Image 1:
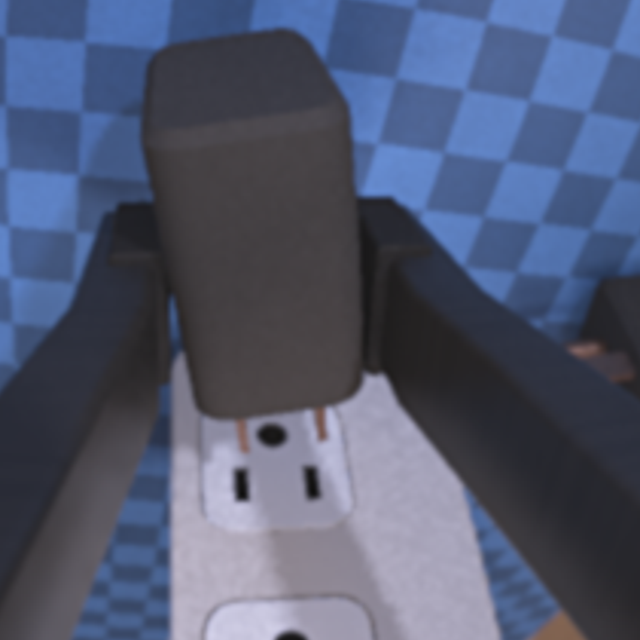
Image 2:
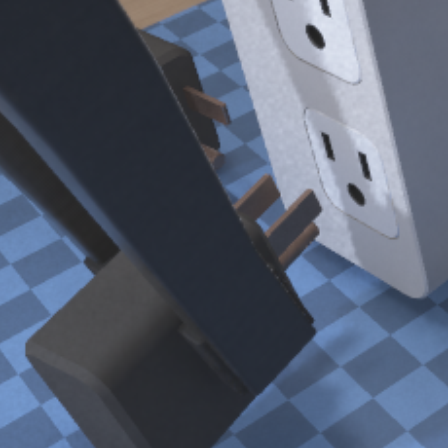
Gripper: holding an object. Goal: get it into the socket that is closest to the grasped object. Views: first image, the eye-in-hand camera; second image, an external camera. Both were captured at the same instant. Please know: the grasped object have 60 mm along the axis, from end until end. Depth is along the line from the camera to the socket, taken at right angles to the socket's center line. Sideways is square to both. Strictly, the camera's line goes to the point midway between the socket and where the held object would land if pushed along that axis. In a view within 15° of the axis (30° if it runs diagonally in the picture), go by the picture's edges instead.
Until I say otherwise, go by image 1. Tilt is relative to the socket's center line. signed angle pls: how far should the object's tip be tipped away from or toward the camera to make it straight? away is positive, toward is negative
+7°
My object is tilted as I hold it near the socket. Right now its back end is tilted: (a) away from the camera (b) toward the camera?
a
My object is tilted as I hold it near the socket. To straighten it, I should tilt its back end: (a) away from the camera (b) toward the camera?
b
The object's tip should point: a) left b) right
a
